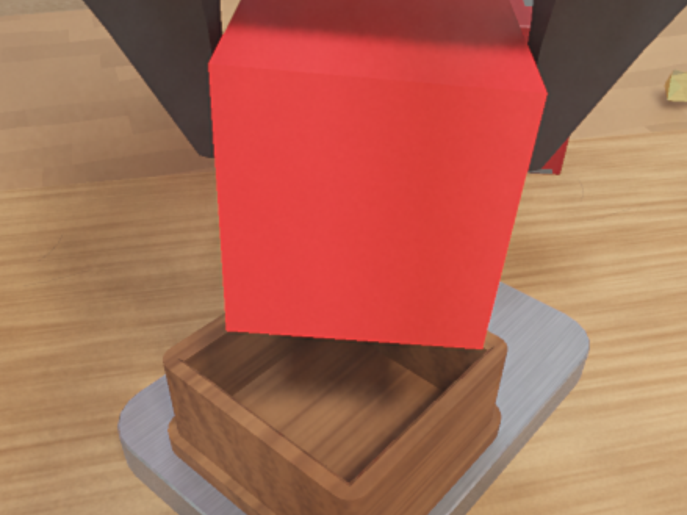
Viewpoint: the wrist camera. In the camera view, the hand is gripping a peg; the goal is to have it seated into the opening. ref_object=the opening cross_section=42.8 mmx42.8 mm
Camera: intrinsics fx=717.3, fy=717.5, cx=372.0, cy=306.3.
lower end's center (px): (359, 262)
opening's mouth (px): (339, 351)
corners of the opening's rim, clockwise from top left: (183, 357), (331, 258), (488, 346), (349, 479)
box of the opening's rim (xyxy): [183, 258, 488, 479]
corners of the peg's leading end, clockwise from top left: (261, 194), (462, 210), (482, 349), (226, 330)
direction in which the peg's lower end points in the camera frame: [-0.08, 0.76, 0.64]
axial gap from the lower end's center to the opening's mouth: 20.3 mm
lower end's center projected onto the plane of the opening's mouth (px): (356, 342)
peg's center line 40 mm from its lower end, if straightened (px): (367, 46)

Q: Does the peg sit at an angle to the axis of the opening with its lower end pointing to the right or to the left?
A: left

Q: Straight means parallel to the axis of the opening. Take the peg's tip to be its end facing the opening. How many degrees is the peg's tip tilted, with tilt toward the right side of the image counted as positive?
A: -2°

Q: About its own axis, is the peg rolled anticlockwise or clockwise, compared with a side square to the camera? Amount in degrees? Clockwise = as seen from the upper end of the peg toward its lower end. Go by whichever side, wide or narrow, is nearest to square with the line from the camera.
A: anticlockwise, 1°

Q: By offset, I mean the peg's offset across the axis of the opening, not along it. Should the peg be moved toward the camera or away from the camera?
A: toward the camera

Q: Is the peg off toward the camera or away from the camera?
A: away from the camera
